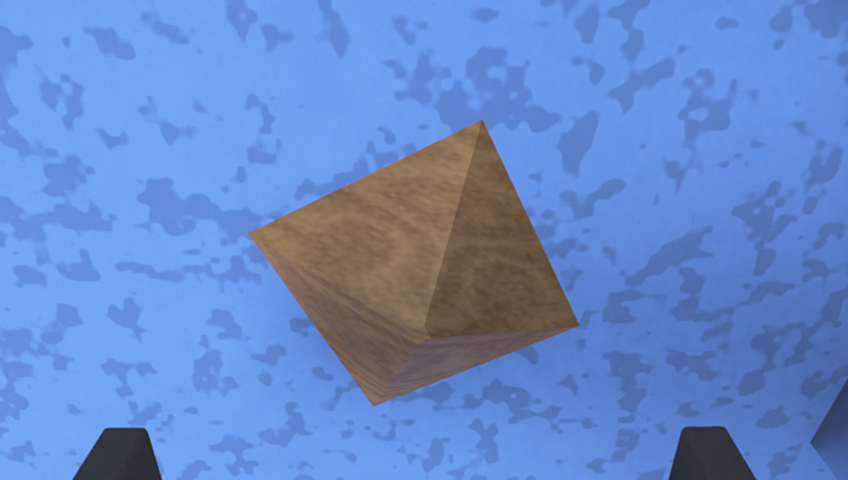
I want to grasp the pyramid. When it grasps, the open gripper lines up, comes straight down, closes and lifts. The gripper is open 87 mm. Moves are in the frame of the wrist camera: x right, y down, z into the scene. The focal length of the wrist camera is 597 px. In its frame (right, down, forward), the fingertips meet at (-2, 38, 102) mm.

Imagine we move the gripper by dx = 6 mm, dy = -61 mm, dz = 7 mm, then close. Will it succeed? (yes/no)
no

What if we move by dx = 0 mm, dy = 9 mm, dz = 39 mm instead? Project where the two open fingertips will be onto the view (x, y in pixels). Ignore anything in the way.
(233, 439) and (602, 438)
